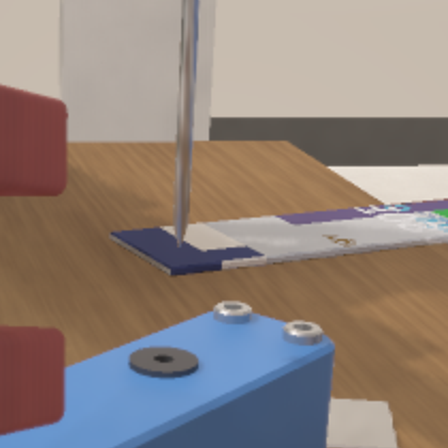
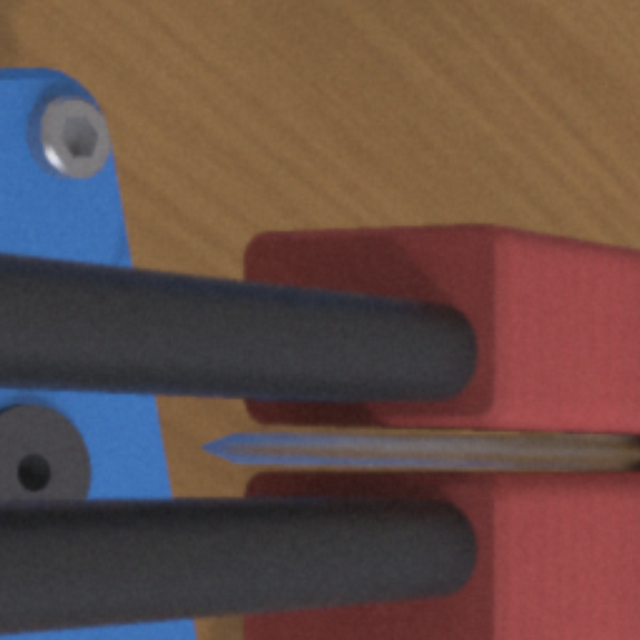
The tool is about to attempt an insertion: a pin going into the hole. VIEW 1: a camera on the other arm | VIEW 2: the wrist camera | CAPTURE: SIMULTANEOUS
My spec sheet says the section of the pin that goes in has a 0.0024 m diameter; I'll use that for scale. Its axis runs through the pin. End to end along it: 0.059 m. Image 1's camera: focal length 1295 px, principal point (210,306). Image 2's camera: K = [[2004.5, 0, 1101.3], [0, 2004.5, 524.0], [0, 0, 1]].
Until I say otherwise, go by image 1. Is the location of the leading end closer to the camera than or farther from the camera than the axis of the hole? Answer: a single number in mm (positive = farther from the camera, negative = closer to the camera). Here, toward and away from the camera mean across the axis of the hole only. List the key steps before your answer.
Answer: Image 1: leading end at (179,246), hole at (163,358)
Image 2: leading end at (203,447), hole at (34,472)
Let g be the gap along the axis, d the offset away from image 1's camera, and s the offset to the right in image 1
s ≈ 1.6 mm
In image 1 it looks 16.7 mm out along the axis: 0.93 g + 0.36 d = 16.7
In image 2 it looks 11.0 mm out along the axis: 0.64 g - 0.59 d + 0.49 s = 11.0
Solving: g = 17.4 mm, d = 1.5 mm
Answer: 1.5
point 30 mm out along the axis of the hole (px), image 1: (172,164)
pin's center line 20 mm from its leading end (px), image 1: (185,112)
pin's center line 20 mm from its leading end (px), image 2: (418,450)
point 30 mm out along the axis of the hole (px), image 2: (337,478)
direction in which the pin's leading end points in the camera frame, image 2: [-0.93, -0.02, 0.37]
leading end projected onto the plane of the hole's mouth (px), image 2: (33,445)
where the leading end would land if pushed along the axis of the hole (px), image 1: (174,355)

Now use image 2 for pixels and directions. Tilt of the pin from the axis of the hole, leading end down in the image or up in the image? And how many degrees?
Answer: 0°
